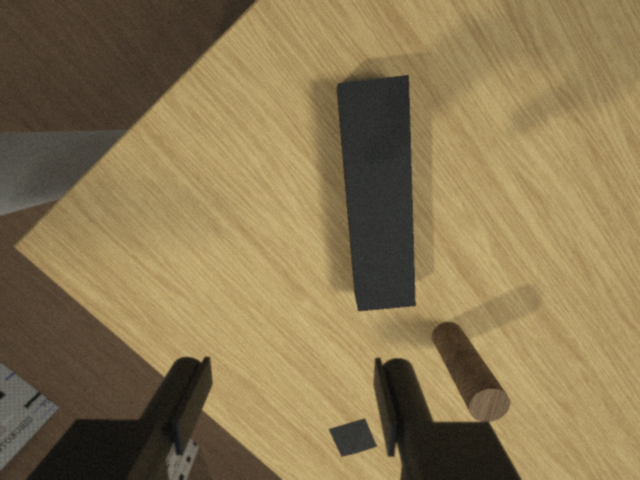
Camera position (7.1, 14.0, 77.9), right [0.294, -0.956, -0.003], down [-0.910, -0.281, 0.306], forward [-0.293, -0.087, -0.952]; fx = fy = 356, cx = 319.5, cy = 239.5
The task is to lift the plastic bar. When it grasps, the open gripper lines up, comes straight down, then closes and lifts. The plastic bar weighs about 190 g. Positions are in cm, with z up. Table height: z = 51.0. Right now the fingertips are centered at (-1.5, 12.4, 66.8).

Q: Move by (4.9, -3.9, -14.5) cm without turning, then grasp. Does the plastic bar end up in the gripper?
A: Yes
